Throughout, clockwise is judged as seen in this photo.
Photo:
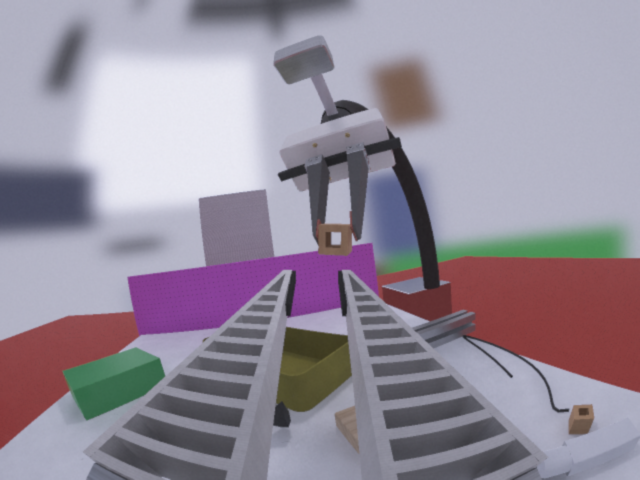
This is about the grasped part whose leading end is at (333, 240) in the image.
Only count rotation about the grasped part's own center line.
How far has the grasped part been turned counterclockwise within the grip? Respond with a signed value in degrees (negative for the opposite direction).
-15
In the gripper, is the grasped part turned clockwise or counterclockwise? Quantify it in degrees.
15° clockwise
